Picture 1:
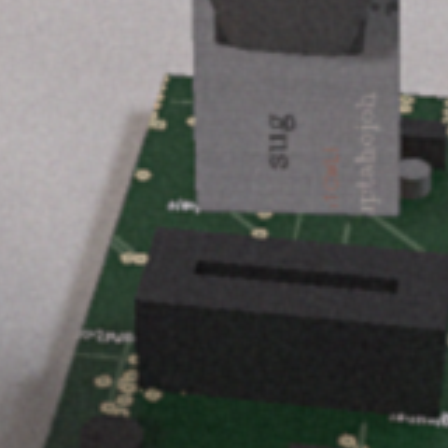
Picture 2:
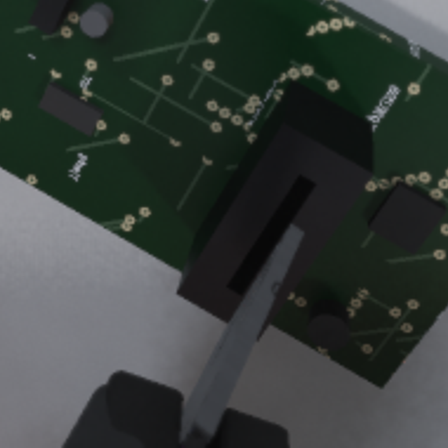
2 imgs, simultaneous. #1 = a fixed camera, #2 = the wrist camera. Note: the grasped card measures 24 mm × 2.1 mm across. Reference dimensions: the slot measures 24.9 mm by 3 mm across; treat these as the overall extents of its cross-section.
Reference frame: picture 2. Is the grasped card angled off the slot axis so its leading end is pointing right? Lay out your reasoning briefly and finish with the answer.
Leading end at [261, 285]
20 mm back along its center line: [204, 402]
If it were straight, that would be at [238, 417]
The difference has a component of 35.8 px left
At about 8.63 px/mm, that's 35.8 / 8.63 = 4.1 mm
Its back end leans asin(4.1 / 20) = 12° that way, so its leading end points right
Answer: yes
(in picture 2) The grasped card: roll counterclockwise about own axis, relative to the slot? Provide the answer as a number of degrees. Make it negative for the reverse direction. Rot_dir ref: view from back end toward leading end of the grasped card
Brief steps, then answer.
Across its leading end, its midline runs from [255, 280] to [267, 289]
Matched to the slot, that would run from [255, 280] to [267, 290]
So it's rolled about 2° counterclockwise
Answer: 2
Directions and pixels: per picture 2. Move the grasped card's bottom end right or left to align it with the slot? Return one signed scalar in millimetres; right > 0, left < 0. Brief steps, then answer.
Leading end at [261, 285], slot at [270, 237]
Gap along the axis ≈ 9.8 mm
Pushed straight in, it lands at [269, 237]
Its miss has a component of 0.2 px left
Scale that way ≈ 6.43 px/mm
Offset = 0.2 / 6.43 = 0.0 mm
Answer: 0.0
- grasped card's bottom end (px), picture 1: [297, 210]
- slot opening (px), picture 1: [296, 276]
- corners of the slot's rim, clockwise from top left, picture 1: [197, 260], [399, 279], [397, 293], [193, 274]
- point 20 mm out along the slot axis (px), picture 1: [300, 139]
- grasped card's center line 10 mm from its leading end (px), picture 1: [297, 132]
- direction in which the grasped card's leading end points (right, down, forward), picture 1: [0.03, 0.92, 0.39]
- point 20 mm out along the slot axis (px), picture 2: [250, 345]
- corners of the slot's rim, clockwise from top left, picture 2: [299, 174], [317, 184], [242, 296], [225, 286]
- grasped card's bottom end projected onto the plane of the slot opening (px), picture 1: [296, 276]
